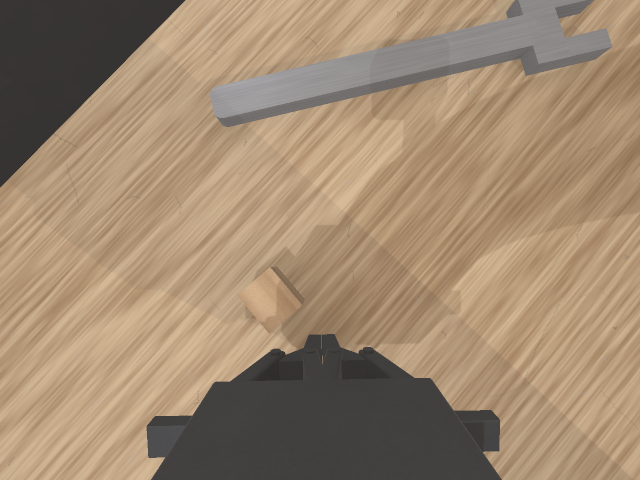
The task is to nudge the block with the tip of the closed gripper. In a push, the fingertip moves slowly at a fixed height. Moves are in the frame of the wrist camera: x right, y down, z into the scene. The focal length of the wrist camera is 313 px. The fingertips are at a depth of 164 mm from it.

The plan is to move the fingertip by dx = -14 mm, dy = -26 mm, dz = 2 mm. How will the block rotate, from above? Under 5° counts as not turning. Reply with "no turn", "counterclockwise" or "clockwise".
counterclockwise

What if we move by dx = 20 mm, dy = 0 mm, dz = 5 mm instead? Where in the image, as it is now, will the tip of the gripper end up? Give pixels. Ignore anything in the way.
[359, 348]

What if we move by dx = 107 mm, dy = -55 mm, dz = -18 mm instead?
[550, 247]
